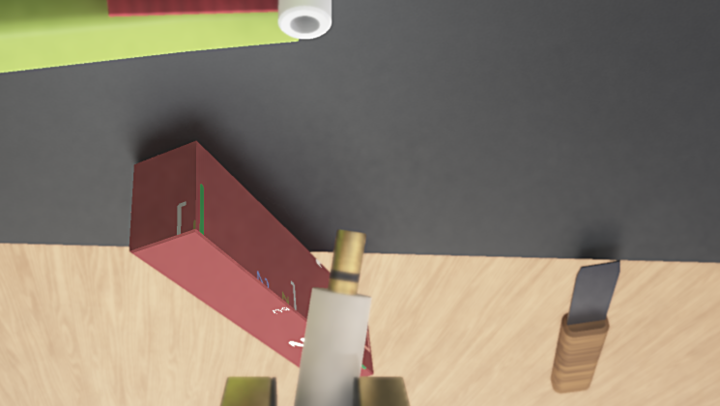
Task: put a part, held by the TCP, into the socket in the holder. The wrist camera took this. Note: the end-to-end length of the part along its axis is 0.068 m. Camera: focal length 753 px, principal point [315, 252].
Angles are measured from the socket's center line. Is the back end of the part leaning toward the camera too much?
No
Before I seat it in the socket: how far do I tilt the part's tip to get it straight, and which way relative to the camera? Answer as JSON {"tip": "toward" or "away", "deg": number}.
{"tip": "away", "deg": 19.1}
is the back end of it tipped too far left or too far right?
left
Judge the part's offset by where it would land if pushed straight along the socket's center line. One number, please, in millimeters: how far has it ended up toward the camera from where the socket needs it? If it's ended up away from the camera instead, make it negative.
-4.8 mm
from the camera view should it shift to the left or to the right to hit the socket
to the left
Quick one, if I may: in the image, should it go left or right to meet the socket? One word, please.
left
